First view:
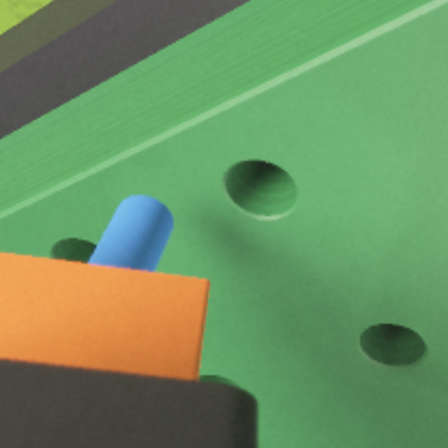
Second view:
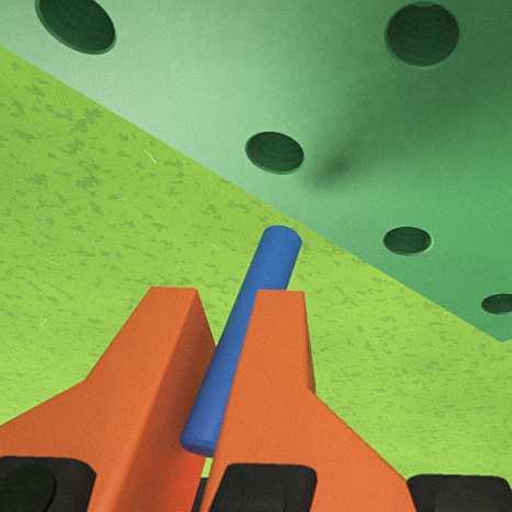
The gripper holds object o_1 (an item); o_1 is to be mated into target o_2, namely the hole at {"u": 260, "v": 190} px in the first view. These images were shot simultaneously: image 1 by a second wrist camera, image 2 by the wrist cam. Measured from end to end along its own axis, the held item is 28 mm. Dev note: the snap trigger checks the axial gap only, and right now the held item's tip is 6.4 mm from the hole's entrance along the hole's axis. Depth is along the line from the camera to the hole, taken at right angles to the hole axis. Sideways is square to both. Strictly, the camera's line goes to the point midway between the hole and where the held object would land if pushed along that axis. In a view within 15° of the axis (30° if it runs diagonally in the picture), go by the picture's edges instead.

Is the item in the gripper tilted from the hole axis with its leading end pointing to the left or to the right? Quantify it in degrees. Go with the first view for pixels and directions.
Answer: 1° left
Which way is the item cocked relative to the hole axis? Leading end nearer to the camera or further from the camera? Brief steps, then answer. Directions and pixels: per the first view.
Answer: If it were straight, the item would be seen about 48° from end-on
It's seen about 43° from end-on
Its back end leans 48 - 43 = 5° nearer to the camera, so its leading end points further from the camera
=> further
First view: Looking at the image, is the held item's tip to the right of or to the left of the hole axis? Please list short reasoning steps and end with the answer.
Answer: Leading end at (147, 215), hole at (260, 190)
Gap along the axis ≈ 6.4 mm
Pushed straight in, it lands at (168, 173)
Its miss has a component of 91.9 px to the left
Scale that way ≈ 9.86 px/mm
Offset = 91.9 / 9.86 = 9.3 mm
=> left
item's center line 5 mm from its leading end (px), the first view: (130, 250)
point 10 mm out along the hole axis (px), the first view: (235, 263)
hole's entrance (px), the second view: (275, 154)
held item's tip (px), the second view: (283, 235)
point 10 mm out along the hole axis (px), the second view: (258, 213)
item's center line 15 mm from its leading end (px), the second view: (246, 334)
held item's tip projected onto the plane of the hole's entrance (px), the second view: (292, 200)
